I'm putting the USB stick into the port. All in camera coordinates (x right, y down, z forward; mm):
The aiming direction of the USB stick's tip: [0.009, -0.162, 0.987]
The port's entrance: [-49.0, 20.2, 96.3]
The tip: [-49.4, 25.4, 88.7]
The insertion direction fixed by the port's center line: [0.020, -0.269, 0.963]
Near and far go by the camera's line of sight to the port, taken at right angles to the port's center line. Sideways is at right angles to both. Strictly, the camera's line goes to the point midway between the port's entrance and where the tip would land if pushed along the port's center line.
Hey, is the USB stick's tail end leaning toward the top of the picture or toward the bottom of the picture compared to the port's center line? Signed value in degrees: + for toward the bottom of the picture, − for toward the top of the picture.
-4

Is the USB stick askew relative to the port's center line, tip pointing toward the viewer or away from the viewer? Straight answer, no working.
away

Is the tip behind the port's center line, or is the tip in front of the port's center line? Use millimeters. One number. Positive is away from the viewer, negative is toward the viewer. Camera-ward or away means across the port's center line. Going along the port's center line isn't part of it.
2

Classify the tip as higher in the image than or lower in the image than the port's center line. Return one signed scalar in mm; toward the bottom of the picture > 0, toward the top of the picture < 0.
2
